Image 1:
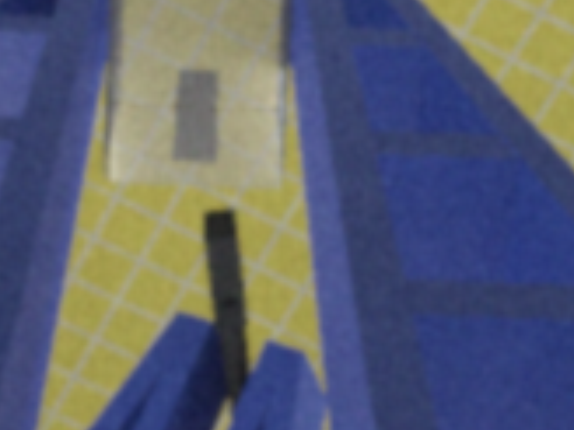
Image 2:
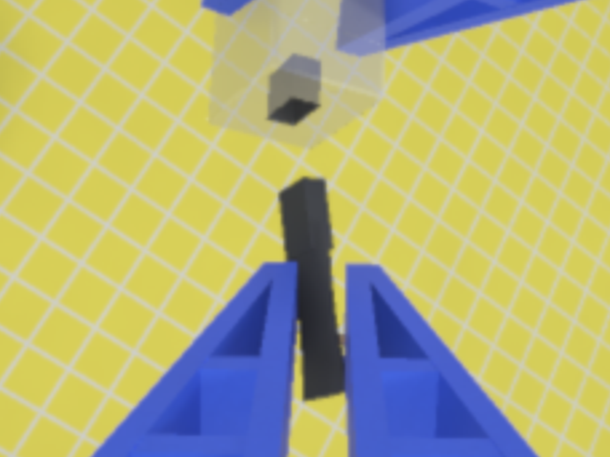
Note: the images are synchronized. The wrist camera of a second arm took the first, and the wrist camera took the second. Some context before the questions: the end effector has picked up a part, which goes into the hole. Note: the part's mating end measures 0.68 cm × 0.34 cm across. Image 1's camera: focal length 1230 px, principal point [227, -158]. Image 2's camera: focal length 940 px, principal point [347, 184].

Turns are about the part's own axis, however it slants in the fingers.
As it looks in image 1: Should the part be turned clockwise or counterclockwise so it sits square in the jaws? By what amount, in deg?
Clockwise, 31°
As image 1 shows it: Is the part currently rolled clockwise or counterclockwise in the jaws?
Counterclockwise
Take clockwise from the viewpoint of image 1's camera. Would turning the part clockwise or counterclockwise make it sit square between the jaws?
Clockwise
